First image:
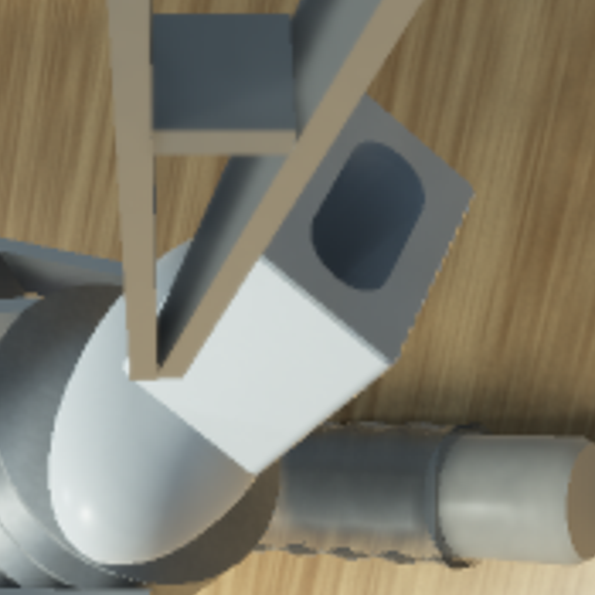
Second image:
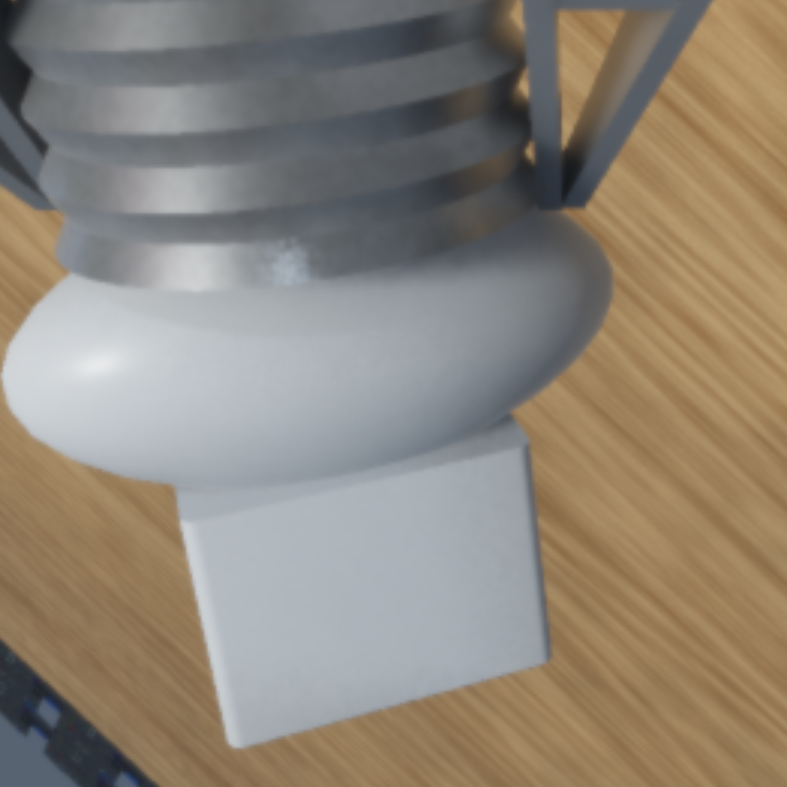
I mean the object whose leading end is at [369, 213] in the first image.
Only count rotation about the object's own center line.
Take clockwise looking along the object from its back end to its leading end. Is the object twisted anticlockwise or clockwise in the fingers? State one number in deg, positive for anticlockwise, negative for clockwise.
19.1

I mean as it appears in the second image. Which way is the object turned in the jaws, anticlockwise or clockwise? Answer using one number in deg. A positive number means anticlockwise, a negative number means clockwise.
19.1

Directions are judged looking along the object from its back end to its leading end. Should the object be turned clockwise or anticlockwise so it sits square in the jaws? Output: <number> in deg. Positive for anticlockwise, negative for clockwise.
-19.1

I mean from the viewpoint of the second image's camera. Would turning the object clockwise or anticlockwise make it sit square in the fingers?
Clockwise
